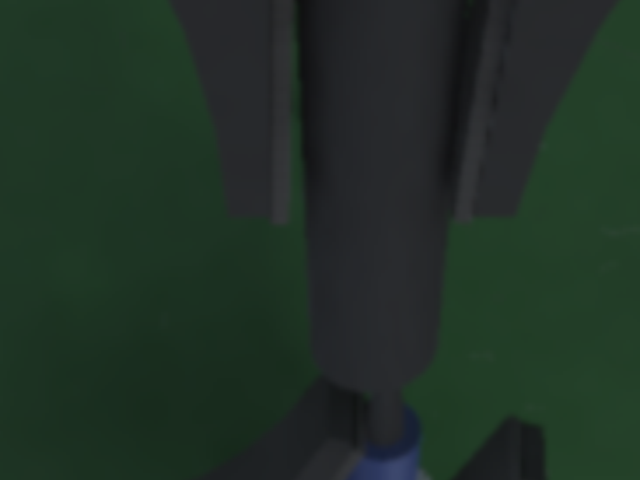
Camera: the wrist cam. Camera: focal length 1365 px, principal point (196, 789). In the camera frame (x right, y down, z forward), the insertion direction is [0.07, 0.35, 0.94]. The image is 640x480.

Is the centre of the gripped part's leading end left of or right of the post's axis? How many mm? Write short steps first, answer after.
Leading end at (373, 341), post at (388, 377)
Gap along the axis ≈ 5.6 mm
Pushed straight on, it lands at (371, 374)
Its miss has a component of 17.6 px left
Scale that way ≈ 9.06 px/mm
Offset = 17.6 / 9.06 = 1.9 mm
So: Left, 1.9 mm

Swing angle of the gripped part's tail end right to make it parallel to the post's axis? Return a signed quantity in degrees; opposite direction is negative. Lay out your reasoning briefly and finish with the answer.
Leading end at (373, 341)
30 mm back along its center line: (378, 114)
If it were straight, that would be at (393, 115)
The difference has a component of 14.6 px left
At about 11.58 px/mm, that's 14.6 / 11.58 = 1.3 mm
Its tail end leans asin(1.3 / 30) = 2° that way, so its leading end points right
So: +2
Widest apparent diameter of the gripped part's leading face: 129 px
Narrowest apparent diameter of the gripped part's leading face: 104 px
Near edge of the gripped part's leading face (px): (368, 394)
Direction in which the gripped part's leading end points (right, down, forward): [0.11, 0.35, 0.93]
